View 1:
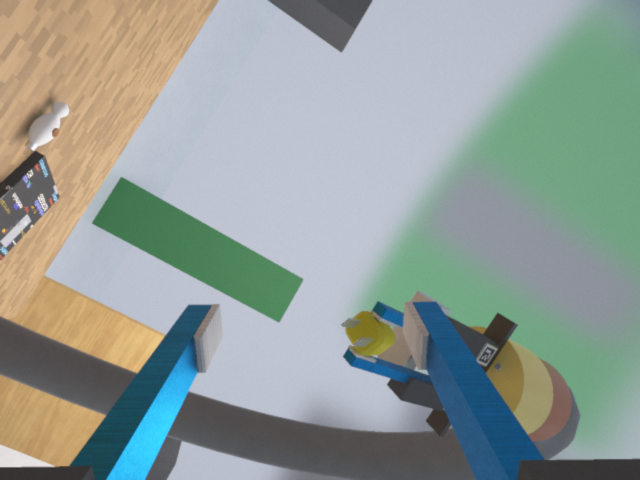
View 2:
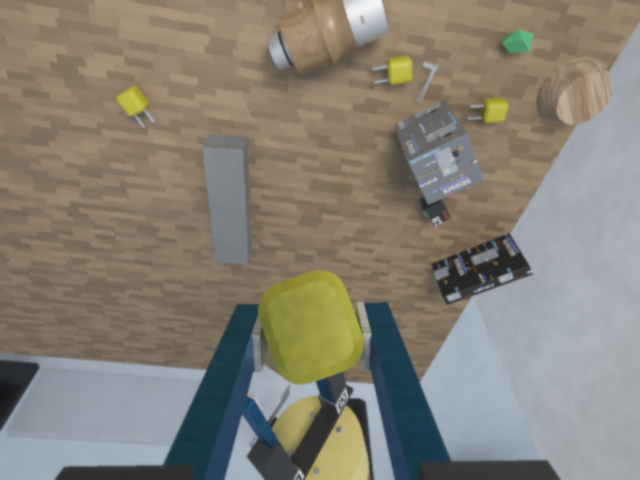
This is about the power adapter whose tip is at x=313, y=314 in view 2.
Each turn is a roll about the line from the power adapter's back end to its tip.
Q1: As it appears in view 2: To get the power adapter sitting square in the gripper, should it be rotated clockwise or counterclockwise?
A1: clockwise
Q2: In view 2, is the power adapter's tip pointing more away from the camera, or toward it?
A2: away
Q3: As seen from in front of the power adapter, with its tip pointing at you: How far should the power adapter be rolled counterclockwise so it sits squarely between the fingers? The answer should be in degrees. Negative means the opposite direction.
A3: +18.9
